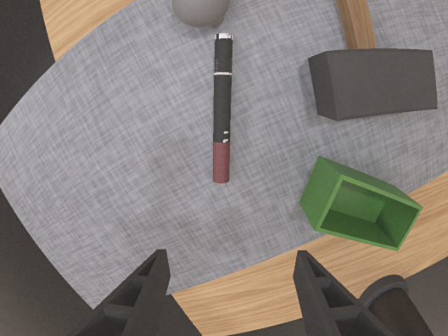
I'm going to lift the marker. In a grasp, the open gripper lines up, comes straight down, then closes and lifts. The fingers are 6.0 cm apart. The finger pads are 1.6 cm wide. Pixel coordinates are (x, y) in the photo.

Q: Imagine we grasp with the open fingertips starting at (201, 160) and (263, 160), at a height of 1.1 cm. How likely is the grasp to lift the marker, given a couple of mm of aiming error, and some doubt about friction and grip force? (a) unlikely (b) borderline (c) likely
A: b
